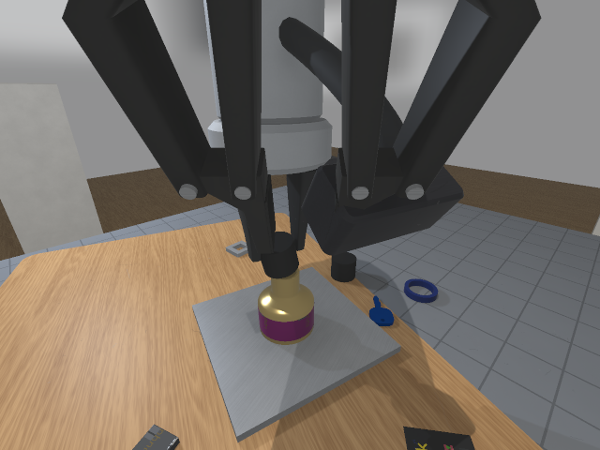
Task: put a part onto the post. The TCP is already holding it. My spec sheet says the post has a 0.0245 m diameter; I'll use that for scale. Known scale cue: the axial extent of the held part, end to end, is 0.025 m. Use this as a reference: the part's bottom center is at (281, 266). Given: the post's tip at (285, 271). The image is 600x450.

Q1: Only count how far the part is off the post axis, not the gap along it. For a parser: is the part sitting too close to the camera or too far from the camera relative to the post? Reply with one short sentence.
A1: It is too close to the camera.
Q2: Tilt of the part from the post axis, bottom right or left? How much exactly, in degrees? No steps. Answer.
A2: Right, 10°
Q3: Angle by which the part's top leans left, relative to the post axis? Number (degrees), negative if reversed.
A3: 10
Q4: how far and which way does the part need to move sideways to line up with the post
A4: 2.6 mm right
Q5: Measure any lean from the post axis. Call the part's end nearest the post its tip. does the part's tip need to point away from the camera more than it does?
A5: no
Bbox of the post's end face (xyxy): [271, 263, 298, 279]
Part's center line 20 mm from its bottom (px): (276, 247)
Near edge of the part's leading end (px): (282, 278)
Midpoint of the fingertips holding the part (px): (277, 253)
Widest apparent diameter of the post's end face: 28 px
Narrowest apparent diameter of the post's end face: 15 px
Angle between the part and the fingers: 14°
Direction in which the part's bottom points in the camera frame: [0.18, 0.82, 0.54]
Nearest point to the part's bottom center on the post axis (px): (284, 262)
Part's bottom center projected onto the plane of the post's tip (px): (281, 274)
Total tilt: 14°
